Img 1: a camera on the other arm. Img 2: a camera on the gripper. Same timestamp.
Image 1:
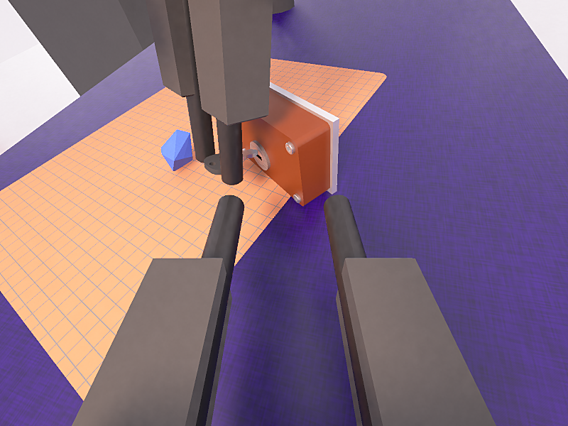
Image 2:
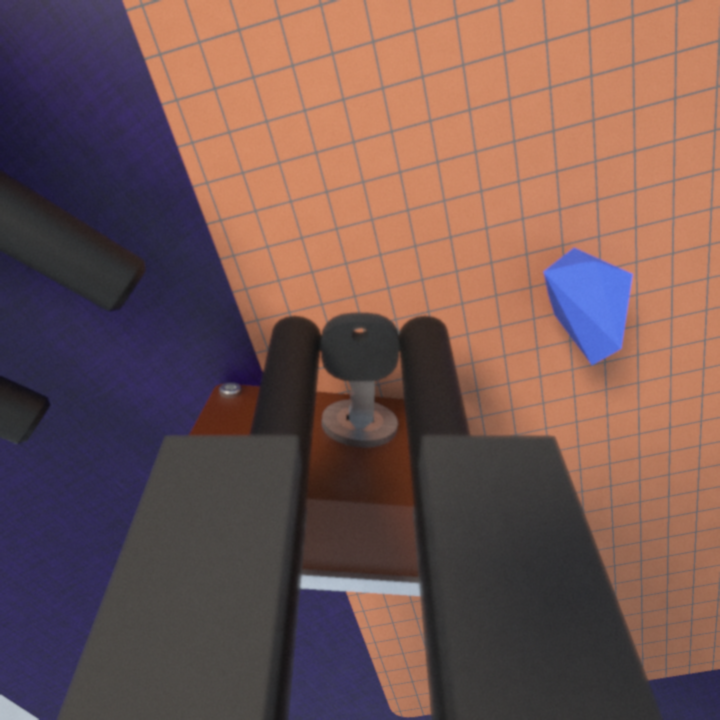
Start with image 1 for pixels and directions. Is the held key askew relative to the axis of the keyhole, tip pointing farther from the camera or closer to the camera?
Farther
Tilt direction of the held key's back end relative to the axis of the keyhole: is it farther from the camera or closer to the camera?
Closer
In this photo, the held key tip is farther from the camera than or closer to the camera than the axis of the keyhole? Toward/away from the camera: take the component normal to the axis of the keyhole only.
Closer
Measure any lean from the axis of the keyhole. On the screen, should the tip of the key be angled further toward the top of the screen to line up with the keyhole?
Yes
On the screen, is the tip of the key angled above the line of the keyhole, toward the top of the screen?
No
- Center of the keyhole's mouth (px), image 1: [258, 156]
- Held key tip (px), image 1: [256, 151]
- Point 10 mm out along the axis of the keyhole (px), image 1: [246, 163]
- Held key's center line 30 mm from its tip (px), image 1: [217, 164]
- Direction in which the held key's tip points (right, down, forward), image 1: [0.74, -0.40, 0.54]
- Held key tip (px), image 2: [360, 424]
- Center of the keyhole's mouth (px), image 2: [360, 418]
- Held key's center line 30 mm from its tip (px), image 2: [360, 340]
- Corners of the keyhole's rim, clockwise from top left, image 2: [346, 414], [373, 416], [374, 422], [346, 420]
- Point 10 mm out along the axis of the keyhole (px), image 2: [363, 387]
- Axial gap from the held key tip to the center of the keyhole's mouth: 0.6 mm
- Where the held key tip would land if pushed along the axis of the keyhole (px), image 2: [359, 426]
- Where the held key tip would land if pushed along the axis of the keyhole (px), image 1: [257, 151]
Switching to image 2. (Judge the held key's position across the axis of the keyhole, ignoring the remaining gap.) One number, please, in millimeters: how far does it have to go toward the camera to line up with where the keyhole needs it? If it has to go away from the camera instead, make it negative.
-4.2 mm
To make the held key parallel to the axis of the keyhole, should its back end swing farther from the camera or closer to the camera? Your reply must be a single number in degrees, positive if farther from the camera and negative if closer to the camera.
16
